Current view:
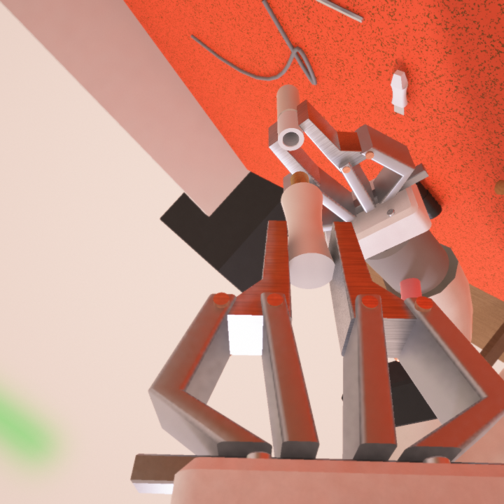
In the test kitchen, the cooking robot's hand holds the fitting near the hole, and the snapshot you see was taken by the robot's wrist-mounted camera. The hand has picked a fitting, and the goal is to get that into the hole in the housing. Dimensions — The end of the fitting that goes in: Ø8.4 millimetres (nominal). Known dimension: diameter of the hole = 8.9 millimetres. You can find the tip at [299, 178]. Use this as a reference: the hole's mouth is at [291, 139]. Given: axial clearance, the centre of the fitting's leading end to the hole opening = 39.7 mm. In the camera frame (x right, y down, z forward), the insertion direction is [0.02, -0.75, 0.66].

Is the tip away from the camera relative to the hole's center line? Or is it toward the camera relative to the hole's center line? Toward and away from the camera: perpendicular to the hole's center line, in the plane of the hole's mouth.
Toward

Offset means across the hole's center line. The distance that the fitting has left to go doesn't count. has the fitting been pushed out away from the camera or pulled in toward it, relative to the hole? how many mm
pulled in toward the camera, 4.7 mm

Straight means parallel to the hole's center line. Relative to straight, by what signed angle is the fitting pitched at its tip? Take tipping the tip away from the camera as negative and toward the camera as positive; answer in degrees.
-6°

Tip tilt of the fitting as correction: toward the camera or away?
As correction, the tip should be tilted 6° toward the camera.

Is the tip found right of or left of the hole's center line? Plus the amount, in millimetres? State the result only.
Right, 2.7 mm

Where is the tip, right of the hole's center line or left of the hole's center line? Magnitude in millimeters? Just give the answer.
Right, 2.7 mm

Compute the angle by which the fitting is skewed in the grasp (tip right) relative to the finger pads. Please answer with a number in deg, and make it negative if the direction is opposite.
0

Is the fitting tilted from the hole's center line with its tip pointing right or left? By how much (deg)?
Left, 1 degree

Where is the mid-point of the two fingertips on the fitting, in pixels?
[307, 242]

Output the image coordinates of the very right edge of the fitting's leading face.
[308, 177]

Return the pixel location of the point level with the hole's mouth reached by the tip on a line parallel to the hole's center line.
[295, 131]

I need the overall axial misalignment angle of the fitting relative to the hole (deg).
6 degrees
